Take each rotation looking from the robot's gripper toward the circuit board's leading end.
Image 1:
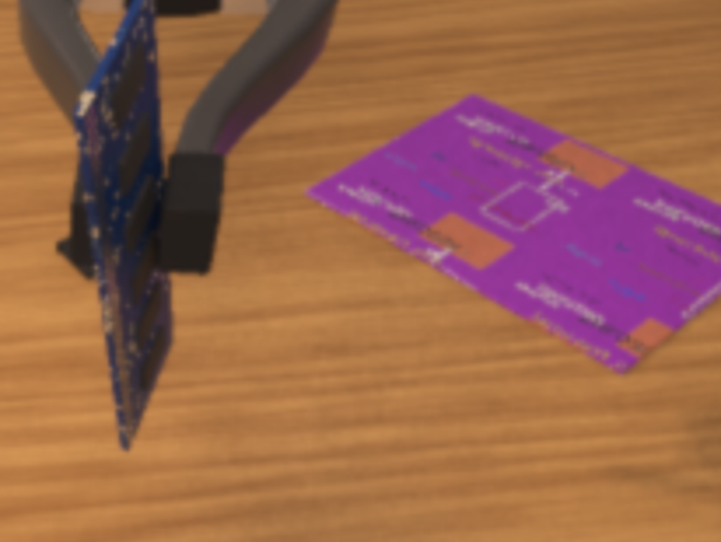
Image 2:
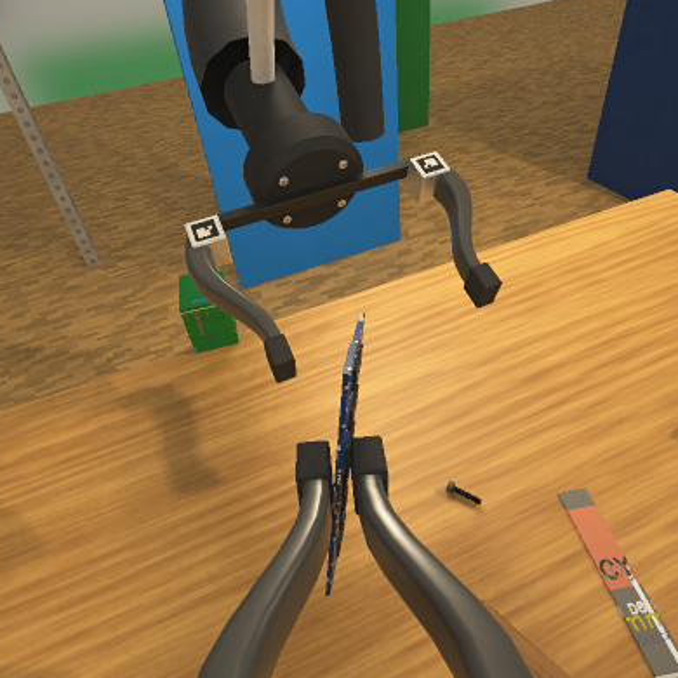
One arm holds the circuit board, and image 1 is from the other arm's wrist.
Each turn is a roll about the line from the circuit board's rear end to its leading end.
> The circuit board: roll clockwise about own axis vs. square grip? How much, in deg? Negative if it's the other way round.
+7
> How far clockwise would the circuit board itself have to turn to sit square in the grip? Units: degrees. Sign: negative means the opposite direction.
-7
